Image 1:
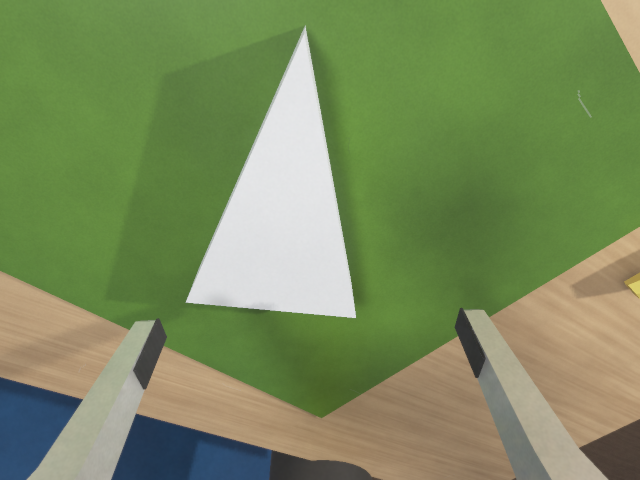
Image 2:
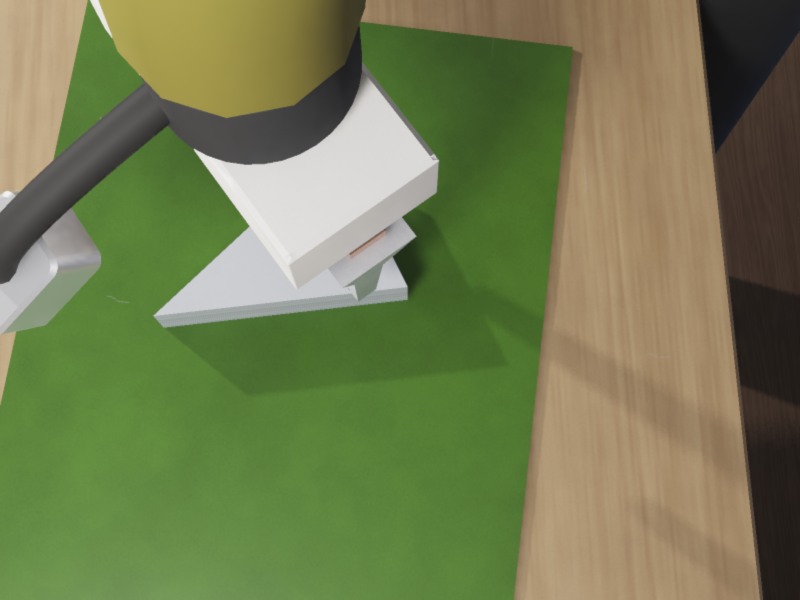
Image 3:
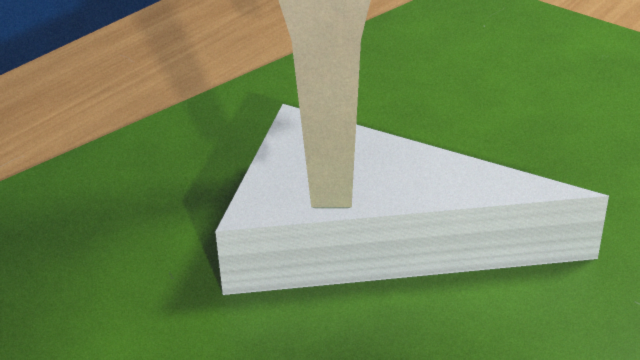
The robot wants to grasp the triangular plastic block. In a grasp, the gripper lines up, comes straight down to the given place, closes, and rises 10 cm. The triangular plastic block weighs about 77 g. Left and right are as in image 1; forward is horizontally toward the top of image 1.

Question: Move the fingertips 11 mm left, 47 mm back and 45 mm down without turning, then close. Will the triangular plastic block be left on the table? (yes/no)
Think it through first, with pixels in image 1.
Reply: Open fingertips: (196, 320) and (384, 313)
Their height above the table: 9 mm
Way in: clear.
Between the pads: nothing. They close 9 mm to the side of it.
Answer: yes

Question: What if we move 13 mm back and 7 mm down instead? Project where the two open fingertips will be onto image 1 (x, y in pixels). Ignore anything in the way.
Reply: (179, 336) and (442, 327)

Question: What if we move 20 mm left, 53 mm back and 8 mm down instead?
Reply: (152, 399) and (374, 391)

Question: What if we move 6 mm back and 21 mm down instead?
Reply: (186, 292) and (434, 284)

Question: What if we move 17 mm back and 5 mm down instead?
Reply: (180, 349) and (441, 340)

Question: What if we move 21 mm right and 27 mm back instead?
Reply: (241, 376) and (498, 367)

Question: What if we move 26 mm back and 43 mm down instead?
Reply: (209, 290) and (413, 283)

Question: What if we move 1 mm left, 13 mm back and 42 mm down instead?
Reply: (201, 271) and (416, 264)
